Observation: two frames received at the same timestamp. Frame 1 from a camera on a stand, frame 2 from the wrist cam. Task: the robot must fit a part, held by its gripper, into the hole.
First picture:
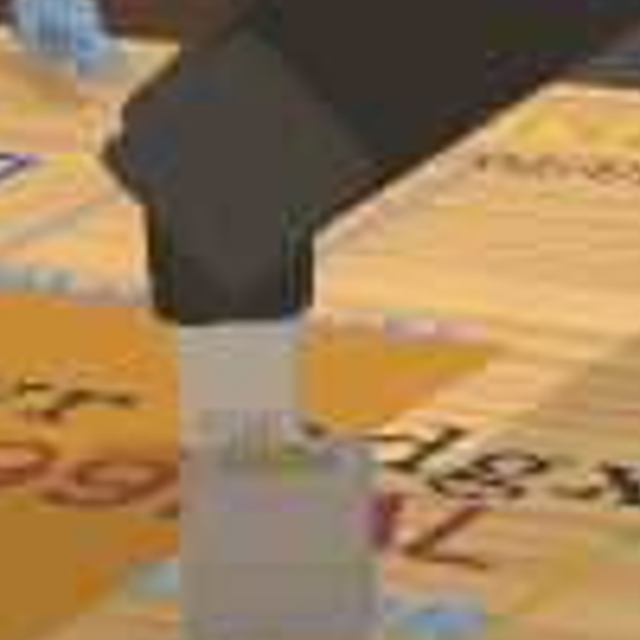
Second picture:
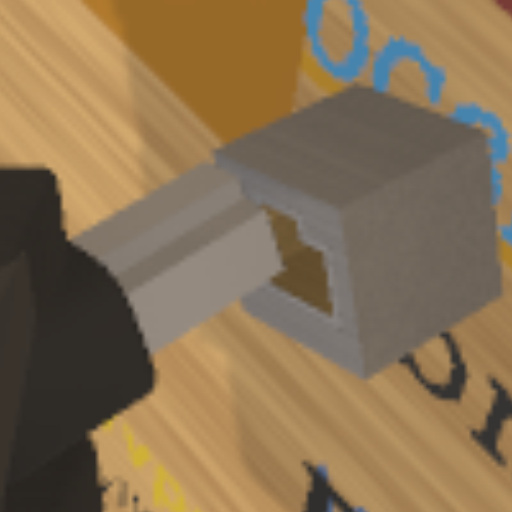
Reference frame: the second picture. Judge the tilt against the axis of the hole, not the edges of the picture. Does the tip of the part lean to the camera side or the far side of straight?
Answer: It leans to the camera side, by 6°.
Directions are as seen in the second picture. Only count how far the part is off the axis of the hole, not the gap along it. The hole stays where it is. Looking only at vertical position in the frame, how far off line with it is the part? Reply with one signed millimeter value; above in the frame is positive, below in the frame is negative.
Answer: +6 mm
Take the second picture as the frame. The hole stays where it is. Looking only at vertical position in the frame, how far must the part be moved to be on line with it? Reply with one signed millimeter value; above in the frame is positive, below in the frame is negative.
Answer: -6 mm
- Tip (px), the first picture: (243, 433)
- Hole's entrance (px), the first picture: (278, 463)
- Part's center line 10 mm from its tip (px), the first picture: (236, 343)
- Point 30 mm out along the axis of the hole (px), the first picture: (275, 174)
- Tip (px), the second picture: (239, 217)
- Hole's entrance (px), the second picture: (287, 264)
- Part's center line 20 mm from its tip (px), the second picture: (47, 335)
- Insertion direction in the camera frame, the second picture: [0.70, -0.38, 0.61]
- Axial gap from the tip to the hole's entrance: 2 mm
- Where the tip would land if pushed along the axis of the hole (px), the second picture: (255, 209)
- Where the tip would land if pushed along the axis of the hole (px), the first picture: (243, 450)
